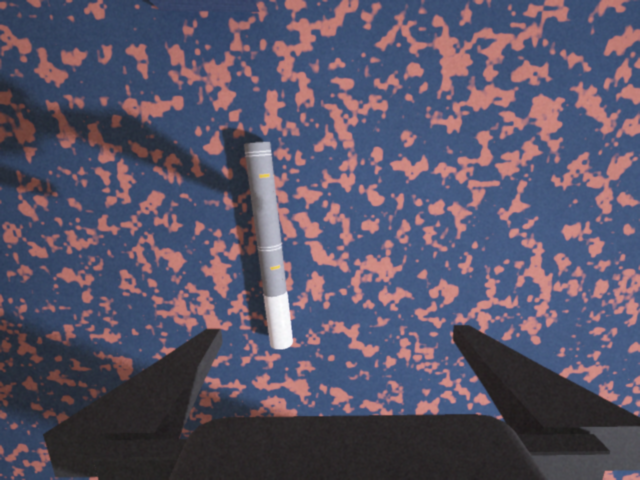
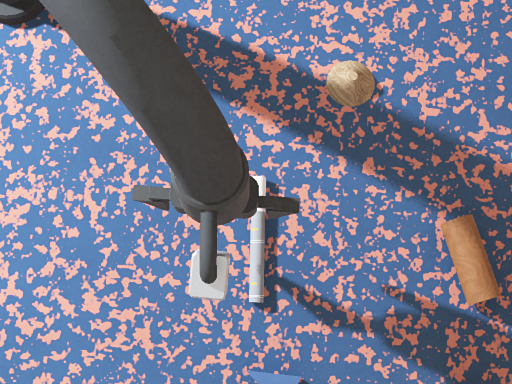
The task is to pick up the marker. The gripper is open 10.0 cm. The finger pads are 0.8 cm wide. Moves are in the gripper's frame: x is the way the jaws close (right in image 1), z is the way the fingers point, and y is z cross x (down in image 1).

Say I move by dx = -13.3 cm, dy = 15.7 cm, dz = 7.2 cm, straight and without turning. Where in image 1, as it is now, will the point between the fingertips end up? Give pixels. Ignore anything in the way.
[160, 467]

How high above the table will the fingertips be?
2.1 cm

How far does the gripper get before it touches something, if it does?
All the way

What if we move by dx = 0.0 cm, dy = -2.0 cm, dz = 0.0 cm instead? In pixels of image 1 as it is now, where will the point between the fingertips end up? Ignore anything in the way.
[337, 290]

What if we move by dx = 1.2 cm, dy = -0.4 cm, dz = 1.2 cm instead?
[362, 312]

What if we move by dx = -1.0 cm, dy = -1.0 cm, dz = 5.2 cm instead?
[314, 269]

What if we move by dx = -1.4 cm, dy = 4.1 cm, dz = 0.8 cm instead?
[307, 399]

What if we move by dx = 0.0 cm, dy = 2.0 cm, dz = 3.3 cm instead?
[334, 334]

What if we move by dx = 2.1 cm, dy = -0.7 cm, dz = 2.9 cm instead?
[374, 289]

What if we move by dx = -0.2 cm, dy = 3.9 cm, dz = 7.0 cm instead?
[328, 328]

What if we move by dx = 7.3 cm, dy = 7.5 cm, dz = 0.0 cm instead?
[486, 466]
